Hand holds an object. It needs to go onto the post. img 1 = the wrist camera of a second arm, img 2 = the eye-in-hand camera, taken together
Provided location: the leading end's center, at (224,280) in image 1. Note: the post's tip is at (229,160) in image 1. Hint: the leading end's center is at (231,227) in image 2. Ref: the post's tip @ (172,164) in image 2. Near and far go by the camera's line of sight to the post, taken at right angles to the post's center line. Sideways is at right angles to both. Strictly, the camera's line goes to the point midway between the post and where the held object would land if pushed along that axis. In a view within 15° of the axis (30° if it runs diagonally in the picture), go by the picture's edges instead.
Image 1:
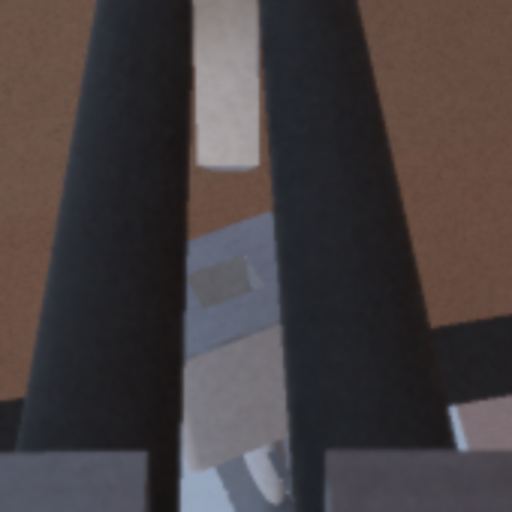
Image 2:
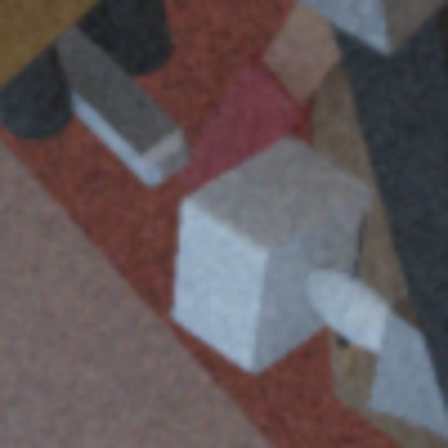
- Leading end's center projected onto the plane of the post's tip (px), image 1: (221,167)

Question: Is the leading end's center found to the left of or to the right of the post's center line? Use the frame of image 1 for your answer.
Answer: Left

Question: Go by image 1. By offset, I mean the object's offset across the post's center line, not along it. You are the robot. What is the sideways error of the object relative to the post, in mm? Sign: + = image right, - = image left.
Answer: -1 mm
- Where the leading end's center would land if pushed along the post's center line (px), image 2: (165,160)

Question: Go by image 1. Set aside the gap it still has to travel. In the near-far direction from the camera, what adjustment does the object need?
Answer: Move it farther from the camera.

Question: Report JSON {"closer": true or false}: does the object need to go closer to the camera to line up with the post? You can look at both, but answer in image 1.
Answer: {"closer": false}
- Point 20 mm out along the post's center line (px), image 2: (290,281)
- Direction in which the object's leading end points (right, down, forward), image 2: [-0.80, -0.53, 0.29]

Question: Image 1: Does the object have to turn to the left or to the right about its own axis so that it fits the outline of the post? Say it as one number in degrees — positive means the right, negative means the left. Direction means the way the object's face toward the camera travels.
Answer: -21
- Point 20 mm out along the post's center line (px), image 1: (233,354)
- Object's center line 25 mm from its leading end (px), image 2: (419,352)
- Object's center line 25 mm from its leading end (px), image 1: (276,509)
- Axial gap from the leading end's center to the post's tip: 11 mm

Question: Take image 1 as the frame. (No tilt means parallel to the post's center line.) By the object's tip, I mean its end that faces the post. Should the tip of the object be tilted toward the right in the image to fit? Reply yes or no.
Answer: yes

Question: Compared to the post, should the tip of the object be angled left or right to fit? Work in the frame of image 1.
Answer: Right.

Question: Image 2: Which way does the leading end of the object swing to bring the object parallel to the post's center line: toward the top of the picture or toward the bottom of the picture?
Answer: Up

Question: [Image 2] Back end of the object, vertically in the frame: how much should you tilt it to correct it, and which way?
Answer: 10°, down
